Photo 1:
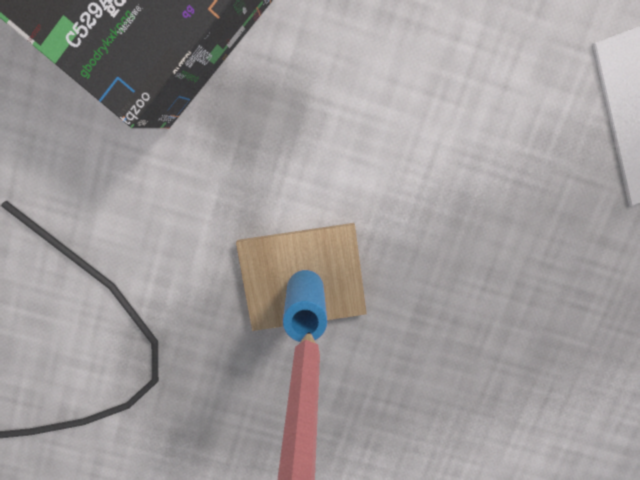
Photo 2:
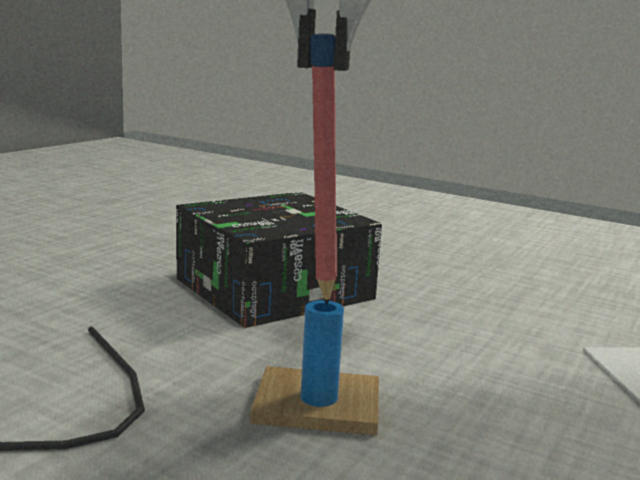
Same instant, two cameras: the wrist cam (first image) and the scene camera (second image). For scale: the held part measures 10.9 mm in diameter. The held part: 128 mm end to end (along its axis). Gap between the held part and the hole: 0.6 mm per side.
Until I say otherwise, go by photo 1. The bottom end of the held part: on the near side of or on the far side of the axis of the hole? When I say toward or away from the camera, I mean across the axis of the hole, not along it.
far side

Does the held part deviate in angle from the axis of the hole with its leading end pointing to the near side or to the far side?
near side

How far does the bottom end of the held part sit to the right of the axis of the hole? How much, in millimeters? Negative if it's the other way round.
2

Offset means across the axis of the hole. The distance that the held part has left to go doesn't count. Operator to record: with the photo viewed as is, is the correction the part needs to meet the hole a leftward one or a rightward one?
Leftward

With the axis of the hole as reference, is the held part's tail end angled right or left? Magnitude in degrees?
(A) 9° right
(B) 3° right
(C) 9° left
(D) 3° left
D

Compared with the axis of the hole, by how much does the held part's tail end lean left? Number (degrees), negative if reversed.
3
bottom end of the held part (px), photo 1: (309, 332)
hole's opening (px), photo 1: (305, 322)
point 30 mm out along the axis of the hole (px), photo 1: (304, 352)
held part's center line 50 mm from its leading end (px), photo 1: (302, 405)
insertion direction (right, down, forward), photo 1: [-0.03, -0.21, 0.98]
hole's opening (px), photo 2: (324, 307)
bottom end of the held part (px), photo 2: (326, 304)
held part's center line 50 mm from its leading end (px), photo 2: (325, 208)
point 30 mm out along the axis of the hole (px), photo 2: (328, 249)
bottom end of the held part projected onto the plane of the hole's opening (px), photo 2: (326, 310)
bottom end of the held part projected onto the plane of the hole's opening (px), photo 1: (309, 330)
